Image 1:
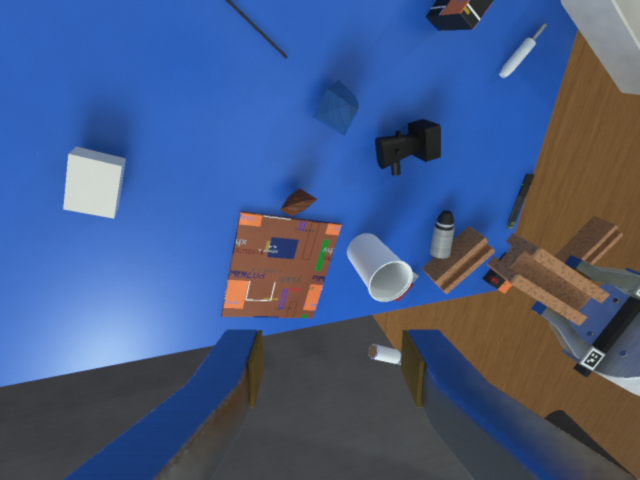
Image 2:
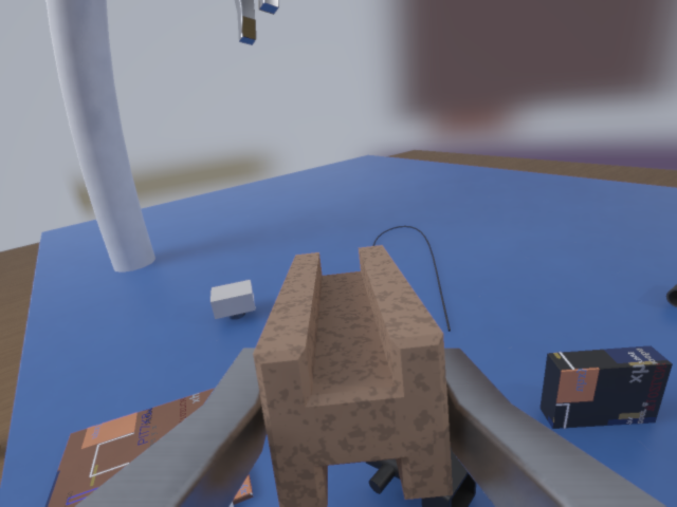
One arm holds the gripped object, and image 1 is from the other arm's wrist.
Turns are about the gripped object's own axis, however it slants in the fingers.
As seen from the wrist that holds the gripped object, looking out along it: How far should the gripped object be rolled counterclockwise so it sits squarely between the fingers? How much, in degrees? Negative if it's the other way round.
-6.6
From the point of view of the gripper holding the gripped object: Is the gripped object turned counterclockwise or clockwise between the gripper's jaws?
counterclockwise
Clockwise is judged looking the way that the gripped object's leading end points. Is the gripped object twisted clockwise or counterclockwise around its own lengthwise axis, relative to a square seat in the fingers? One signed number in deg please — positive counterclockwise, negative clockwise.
6.6
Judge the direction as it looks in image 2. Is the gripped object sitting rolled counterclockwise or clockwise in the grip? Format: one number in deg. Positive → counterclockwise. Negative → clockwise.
6.6
